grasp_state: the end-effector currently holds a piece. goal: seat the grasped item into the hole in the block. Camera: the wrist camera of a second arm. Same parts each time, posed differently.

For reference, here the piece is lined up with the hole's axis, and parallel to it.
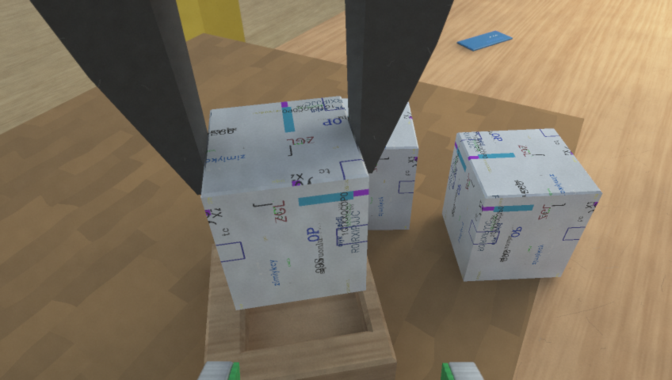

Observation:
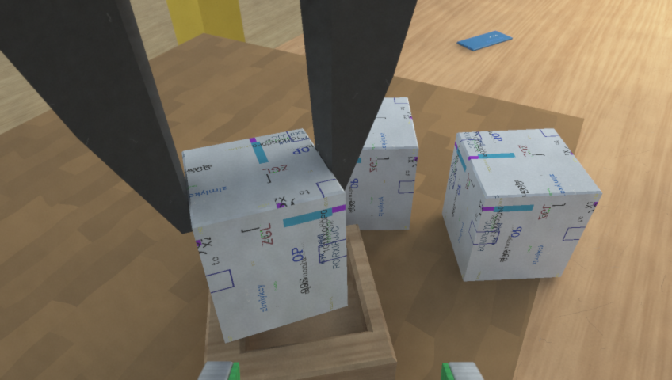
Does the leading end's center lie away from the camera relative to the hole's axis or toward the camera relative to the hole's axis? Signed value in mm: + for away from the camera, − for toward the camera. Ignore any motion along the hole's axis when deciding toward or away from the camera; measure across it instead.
-1.9
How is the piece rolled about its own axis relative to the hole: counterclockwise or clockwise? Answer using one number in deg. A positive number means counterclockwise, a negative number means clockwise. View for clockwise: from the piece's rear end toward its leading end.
11
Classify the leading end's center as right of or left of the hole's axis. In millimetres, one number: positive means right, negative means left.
-11.2
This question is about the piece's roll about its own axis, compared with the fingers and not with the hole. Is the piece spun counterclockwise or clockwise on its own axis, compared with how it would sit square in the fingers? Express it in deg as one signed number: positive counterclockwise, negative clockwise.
0
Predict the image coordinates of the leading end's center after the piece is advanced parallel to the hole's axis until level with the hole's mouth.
(277, 296)

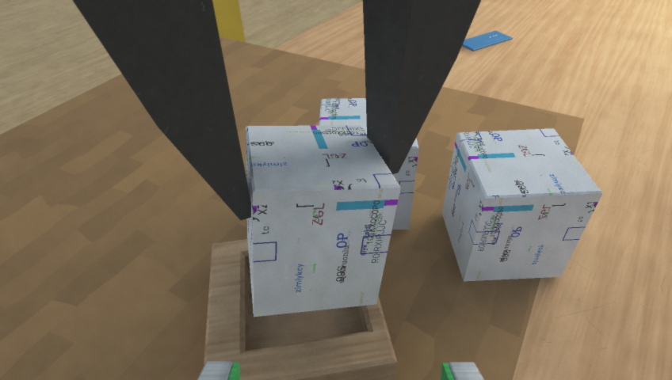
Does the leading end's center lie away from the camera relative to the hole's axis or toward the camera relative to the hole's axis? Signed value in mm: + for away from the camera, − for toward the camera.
0.5
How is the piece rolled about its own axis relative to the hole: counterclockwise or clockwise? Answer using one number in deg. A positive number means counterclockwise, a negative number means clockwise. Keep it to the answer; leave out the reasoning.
3
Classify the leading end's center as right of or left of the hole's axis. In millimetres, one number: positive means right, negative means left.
3.9
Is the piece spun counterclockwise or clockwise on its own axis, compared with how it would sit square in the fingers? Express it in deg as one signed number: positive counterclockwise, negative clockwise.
-11
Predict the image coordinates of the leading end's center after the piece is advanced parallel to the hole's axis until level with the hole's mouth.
(308, 286)

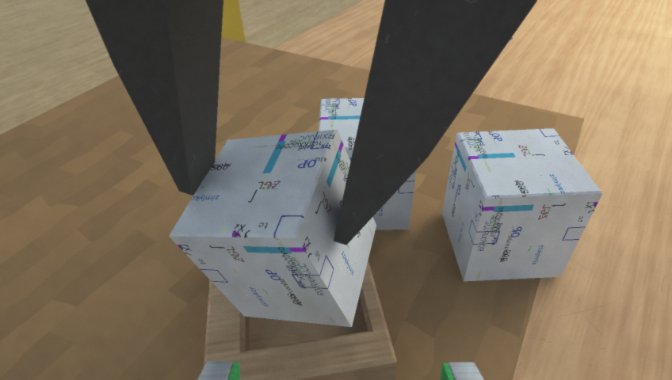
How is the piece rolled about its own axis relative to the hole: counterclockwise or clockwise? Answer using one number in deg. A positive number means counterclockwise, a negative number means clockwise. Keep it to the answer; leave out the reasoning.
-25
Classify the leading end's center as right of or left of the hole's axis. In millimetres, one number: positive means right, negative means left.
6.4
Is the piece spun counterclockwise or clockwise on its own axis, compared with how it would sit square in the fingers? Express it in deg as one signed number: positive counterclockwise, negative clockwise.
3
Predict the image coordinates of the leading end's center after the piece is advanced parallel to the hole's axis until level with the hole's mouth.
(314, 287)

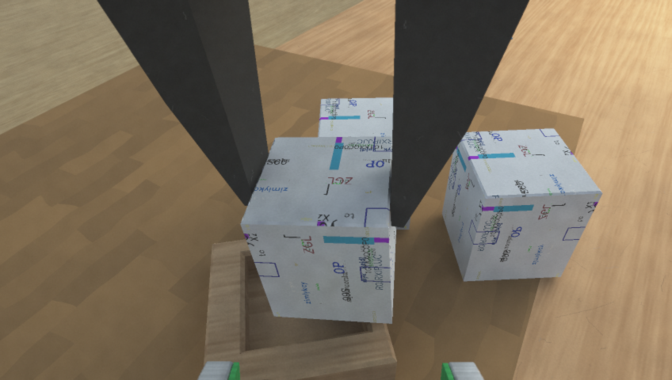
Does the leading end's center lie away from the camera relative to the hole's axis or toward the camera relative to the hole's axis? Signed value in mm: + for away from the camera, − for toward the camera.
1.6
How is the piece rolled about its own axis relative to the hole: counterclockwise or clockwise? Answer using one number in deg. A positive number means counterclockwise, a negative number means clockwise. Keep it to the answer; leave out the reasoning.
-17
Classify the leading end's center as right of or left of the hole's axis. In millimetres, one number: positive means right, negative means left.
18.6
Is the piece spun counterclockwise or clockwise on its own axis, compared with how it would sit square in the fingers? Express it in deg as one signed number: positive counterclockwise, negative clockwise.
6
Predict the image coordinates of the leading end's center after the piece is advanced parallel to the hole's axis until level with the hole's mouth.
(339, 281)
